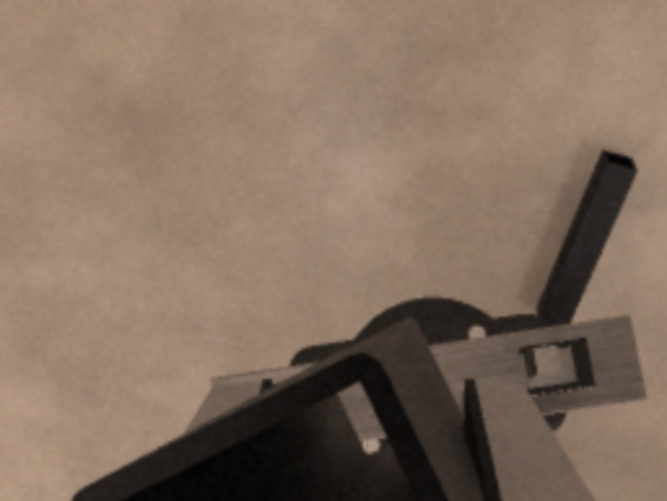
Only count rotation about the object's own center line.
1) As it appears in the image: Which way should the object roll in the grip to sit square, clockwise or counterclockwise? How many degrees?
26.2° clockwise

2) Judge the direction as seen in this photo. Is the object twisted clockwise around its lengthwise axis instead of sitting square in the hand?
No

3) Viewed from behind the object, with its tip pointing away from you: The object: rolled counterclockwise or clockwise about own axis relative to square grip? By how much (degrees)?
26.2° counterclockwise

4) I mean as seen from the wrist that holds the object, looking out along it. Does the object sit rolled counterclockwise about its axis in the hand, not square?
Yes
